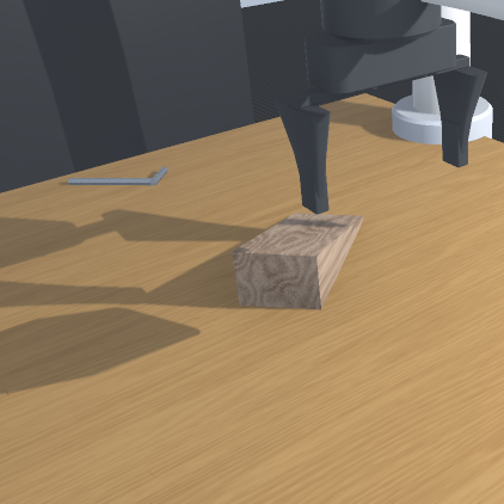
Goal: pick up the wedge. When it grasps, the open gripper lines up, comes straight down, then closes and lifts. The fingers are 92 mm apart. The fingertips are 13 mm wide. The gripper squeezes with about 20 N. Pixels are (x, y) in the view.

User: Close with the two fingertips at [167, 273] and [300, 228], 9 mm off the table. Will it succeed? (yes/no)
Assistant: no
